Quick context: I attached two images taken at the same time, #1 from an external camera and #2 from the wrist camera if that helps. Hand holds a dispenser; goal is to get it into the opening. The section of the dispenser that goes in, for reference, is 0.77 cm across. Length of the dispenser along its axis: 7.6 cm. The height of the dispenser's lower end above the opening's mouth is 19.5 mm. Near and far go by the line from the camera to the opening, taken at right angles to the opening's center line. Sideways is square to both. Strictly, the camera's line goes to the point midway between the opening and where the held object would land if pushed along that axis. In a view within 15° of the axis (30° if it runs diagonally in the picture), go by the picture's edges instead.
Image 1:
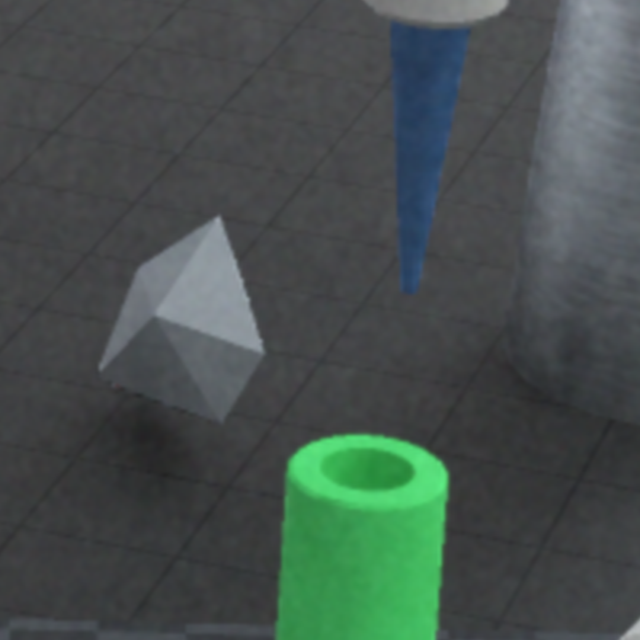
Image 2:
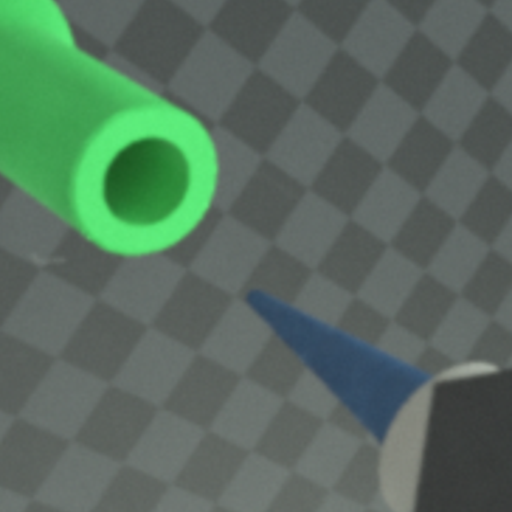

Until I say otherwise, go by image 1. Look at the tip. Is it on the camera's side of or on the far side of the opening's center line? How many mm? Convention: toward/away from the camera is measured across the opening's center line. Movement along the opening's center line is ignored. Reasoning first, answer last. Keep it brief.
Image 1: tip at [408, 290], opening at [367, 469]
Image 2: tip at [253, 297], opening at [147, 182]
Let g be the gap along the axis, d the offset away from image 1's camera, and s the offset to the right in image 1
s ≈ 2.7 mm
In image 1 it looks 16.2 mm out along the axis: 0.9 g + 0.44 d = 16.2
In image 2 it looks 3.2 mm across the axis (down is positive): -1.0 d + 0.09 s = 3.2
Solving: g = 19.4 mm, d = -3.0 mm
So: 3.0 mm to the camera's side
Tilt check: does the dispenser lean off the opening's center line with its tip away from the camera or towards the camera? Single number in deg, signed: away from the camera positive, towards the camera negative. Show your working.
If it were straight, the dispenser would be seen about 66° from end-on
It's seen about 66° from end-on
Its rear end leans 66 - 66 = 0°
So: 0
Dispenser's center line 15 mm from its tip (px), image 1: [421, 137]
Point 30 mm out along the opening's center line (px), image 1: [388, 168]
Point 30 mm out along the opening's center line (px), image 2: [323, 300]
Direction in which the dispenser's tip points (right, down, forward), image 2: [-0.68, -0.40, 0.62]
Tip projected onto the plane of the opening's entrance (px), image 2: [145, 221]
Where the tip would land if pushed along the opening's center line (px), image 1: [395, 485]
